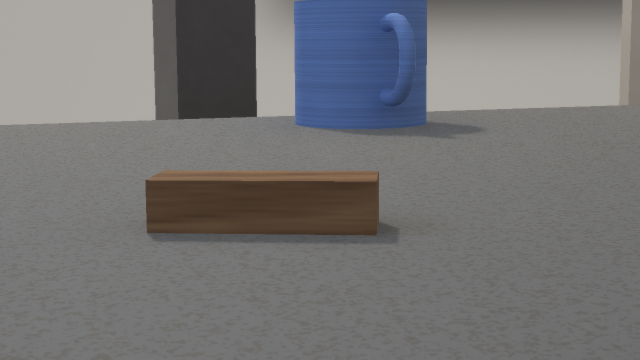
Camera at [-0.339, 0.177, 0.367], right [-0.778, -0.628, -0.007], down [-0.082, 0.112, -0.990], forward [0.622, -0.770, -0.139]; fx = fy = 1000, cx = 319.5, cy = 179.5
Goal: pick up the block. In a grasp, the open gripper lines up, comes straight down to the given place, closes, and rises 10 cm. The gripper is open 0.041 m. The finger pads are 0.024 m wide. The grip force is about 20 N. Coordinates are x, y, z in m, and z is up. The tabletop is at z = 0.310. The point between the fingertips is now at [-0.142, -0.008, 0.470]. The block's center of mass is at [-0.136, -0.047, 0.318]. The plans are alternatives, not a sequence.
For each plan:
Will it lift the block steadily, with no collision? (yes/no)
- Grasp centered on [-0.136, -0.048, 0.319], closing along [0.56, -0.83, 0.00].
yes
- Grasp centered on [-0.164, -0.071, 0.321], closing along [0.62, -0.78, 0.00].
yes
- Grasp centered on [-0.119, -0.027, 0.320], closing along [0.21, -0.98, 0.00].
no
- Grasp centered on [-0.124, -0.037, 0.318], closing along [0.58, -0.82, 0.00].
yes
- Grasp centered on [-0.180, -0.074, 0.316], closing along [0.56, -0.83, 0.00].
no
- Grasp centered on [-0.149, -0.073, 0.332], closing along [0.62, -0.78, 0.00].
no
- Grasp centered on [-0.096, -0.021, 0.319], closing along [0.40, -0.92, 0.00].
no
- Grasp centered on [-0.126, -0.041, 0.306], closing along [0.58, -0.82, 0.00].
no
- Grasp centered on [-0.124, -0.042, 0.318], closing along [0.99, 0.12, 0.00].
no
